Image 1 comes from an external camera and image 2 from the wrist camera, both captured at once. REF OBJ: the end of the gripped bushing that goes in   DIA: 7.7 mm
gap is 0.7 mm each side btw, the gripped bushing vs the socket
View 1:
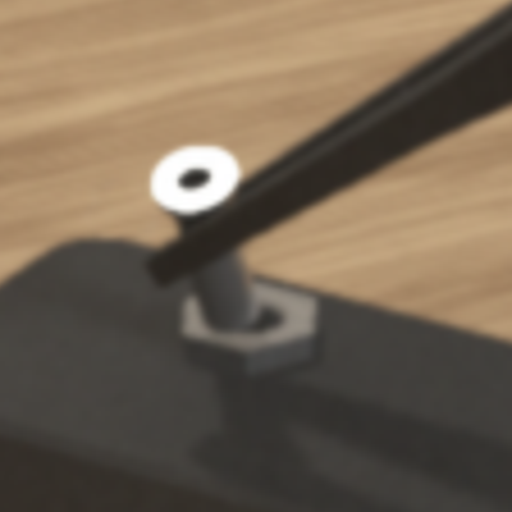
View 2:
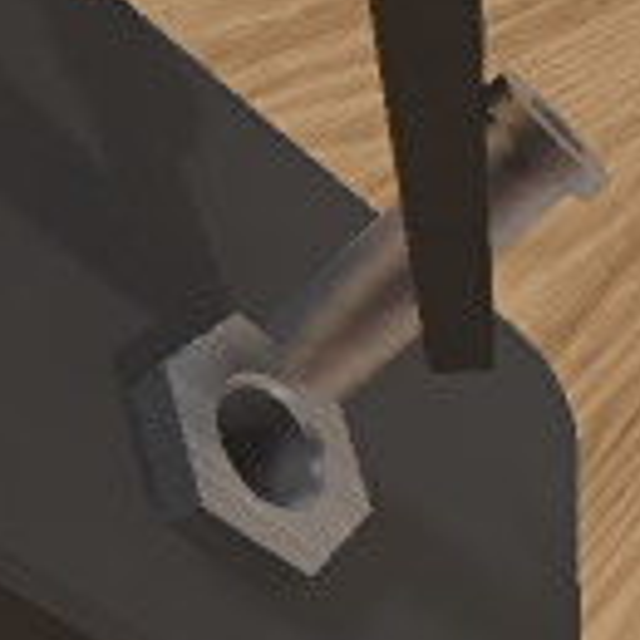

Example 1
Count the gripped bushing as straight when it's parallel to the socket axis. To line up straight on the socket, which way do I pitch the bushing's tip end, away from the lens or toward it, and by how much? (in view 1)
Toward the lens, 17°

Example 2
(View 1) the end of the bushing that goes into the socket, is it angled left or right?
right

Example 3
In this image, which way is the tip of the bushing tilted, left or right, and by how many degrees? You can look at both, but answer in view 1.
Right, 10 degrees

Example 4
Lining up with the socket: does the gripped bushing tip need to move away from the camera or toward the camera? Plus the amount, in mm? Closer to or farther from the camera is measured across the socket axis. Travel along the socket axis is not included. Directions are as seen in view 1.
away, 5 mm

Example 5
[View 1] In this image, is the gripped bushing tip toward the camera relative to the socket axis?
yes

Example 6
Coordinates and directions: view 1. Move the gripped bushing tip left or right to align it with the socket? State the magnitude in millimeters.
right, 3 mm

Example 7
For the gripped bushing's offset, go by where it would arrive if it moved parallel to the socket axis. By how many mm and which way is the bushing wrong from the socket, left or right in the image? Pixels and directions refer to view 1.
3 mm left
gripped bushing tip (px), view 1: (229, 312)
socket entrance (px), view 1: (249, 315)
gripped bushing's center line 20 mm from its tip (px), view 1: (200, 200)
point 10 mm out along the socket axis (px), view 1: (248, 246)
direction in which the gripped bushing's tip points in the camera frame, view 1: [0.20, 0.59, 0.78]
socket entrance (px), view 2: (272, 441)
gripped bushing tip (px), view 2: (307, 361)
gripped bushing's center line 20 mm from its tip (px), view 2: (515, 164)
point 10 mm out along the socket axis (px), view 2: (378, 381)
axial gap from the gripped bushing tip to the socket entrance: 3 mm
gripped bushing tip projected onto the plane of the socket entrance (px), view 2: (277, 379)
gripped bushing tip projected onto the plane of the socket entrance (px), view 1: (230, 333)
